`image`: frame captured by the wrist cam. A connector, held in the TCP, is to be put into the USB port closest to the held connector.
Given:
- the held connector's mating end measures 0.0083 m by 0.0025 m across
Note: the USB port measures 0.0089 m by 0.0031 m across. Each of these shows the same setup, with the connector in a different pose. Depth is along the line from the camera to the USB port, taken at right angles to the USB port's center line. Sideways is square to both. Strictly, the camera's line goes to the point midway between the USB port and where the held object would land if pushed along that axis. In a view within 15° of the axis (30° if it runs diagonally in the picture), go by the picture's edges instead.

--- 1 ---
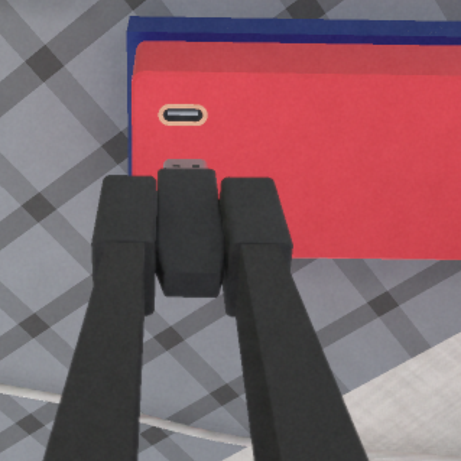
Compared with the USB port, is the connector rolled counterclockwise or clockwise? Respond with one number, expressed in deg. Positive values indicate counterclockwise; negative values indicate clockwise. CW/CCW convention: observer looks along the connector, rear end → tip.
0
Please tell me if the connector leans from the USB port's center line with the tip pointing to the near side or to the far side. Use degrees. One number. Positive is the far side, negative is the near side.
0
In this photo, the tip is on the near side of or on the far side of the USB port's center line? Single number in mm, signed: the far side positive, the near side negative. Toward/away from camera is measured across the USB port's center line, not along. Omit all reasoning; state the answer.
0.0

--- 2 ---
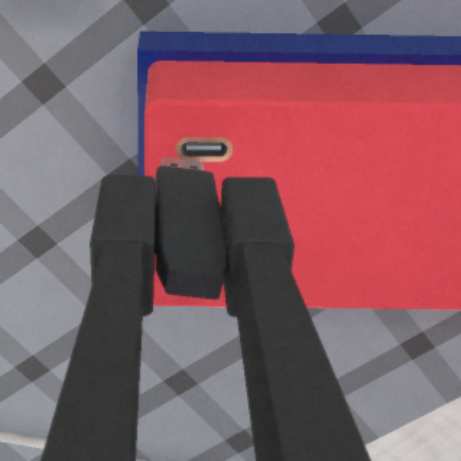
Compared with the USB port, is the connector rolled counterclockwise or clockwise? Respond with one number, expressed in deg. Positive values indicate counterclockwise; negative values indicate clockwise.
-8
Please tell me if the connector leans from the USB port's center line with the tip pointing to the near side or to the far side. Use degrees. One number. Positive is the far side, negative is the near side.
0
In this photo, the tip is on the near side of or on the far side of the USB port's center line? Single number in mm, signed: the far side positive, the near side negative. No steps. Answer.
1.7

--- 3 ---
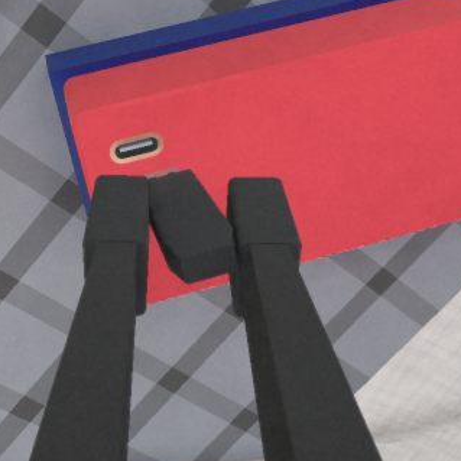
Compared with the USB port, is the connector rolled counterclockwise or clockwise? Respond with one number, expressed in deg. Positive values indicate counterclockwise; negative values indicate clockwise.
1
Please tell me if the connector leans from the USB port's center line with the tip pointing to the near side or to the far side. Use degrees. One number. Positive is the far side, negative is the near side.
5
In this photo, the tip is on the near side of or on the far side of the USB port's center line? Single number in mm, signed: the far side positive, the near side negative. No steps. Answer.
4.0

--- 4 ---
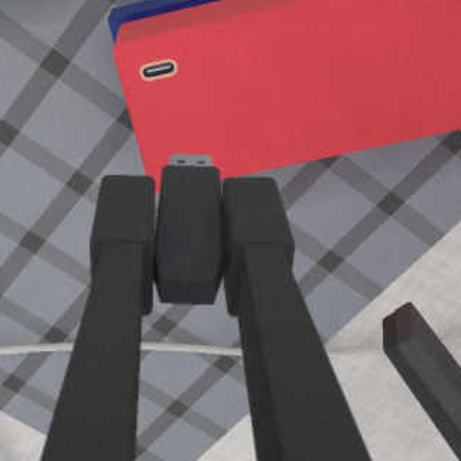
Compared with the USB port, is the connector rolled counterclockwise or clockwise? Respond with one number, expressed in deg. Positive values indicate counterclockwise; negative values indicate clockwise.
-14
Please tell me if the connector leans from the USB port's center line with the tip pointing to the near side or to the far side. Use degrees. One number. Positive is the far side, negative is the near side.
-5
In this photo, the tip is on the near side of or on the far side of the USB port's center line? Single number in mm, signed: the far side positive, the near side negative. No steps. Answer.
-3.5

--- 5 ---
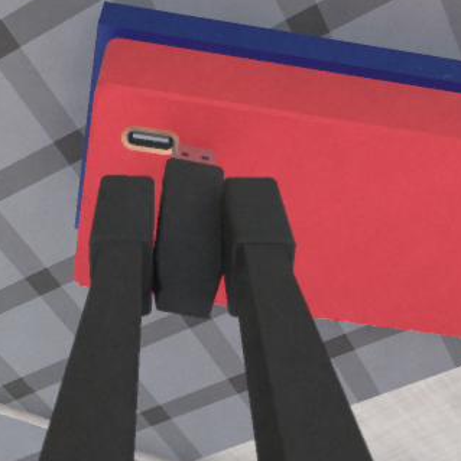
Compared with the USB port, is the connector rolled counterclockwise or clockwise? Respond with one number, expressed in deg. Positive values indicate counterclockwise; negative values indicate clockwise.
-1
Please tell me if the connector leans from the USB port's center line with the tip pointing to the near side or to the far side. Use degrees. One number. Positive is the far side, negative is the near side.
-5
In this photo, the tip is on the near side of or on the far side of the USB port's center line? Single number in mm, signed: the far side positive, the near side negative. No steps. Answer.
2.1

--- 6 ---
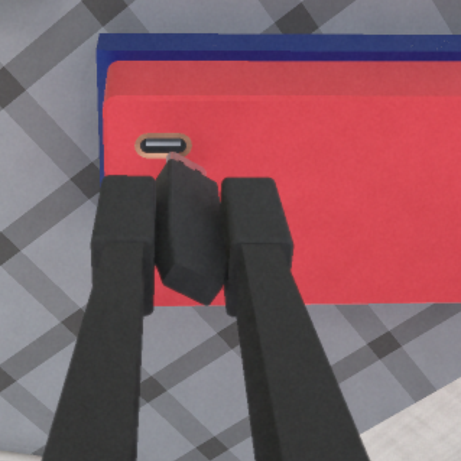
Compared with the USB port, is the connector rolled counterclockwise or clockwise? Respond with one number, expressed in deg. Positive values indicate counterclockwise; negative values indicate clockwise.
-30
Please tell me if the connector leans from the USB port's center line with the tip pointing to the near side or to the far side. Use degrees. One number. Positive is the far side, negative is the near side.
-1
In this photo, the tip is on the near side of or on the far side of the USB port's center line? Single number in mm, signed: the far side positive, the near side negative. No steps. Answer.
3.3

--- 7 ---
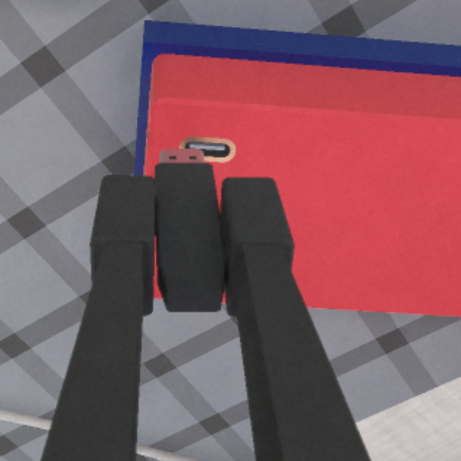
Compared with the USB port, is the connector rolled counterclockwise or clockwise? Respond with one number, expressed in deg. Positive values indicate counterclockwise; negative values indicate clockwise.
4
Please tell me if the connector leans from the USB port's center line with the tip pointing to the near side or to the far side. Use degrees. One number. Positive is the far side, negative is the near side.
-5
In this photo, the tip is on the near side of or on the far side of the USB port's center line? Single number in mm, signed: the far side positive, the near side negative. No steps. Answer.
-1.0

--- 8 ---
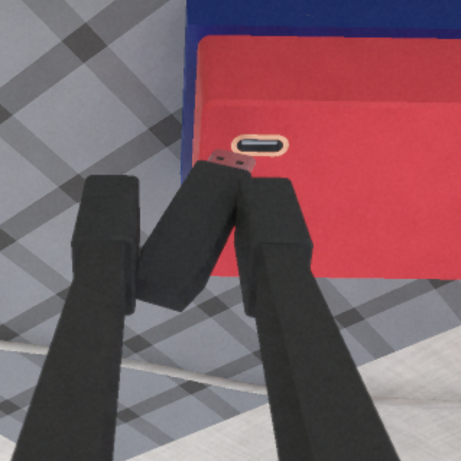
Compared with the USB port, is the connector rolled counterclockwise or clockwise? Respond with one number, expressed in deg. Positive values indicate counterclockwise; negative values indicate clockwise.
0
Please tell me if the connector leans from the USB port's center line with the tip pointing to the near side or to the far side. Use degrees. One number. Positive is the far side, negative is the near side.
9
